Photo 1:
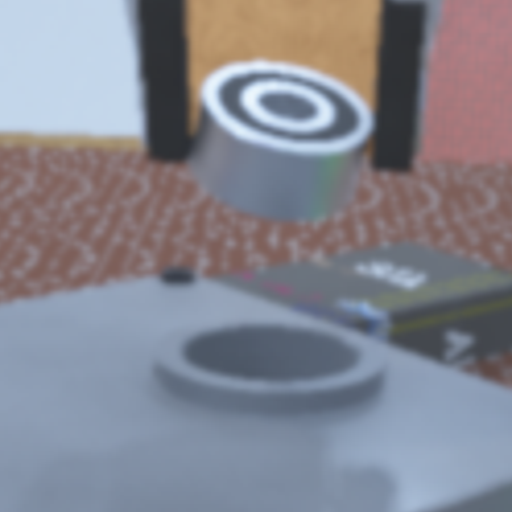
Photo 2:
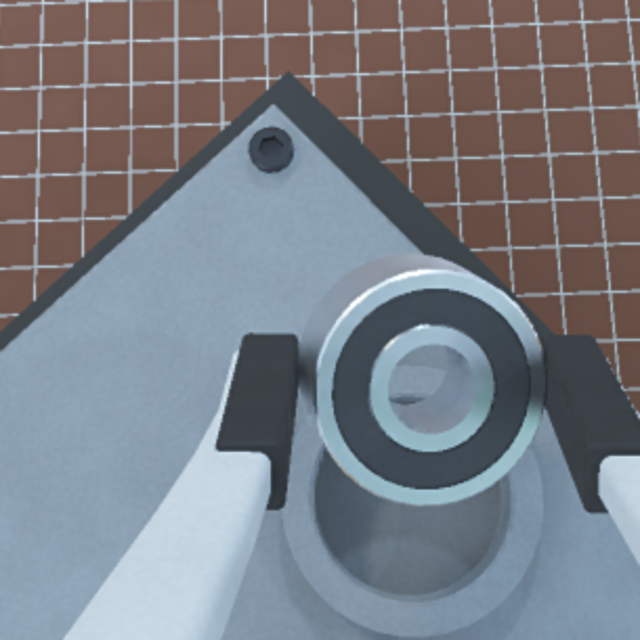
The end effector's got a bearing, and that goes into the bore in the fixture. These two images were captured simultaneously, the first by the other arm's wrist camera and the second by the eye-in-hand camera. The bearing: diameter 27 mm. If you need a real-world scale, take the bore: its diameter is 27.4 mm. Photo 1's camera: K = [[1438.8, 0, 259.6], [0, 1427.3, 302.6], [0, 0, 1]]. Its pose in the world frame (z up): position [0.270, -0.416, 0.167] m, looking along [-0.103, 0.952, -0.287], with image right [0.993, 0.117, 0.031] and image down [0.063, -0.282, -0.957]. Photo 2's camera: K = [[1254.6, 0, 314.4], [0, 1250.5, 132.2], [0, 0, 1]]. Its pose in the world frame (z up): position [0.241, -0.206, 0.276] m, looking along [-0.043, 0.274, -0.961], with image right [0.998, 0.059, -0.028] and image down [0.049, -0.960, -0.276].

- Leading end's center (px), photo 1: x=272, y=174
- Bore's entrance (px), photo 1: x=270, y=351
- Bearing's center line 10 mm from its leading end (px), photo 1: x=284, y=120
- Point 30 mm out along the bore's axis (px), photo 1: x=277, y=161
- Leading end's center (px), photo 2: x=407, y=363
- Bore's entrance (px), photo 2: x=411, y=497
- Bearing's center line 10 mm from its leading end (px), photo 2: x=426, y=383
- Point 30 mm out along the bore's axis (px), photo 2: x=423, y=498
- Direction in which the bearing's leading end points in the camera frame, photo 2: [-0.15, -0.05, 0.99]
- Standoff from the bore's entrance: 24.7 mm
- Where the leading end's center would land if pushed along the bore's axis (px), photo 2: x=399, y=380
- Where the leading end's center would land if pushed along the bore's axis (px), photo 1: x=267, y=320
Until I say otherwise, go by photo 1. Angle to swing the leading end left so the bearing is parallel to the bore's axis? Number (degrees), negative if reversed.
-9.5
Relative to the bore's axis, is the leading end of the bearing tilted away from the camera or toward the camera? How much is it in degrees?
Away, 19.4 degrees
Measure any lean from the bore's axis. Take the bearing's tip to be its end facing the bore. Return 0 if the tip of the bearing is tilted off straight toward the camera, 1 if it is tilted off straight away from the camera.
1
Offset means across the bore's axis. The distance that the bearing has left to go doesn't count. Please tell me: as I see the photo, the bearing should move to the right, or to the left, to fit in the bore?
To the right
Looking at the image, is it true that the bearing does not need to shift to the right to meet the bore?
No
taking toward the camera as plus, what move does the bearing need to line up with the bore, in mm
+15.9 mm
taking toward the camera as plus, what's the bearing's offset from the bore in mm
-15.9 mm
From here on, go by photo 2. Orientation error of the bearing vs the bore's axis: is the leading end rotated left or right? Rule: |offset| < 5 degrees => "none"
Left
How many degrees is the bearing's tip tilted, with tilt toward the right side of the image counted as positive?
-10.3°
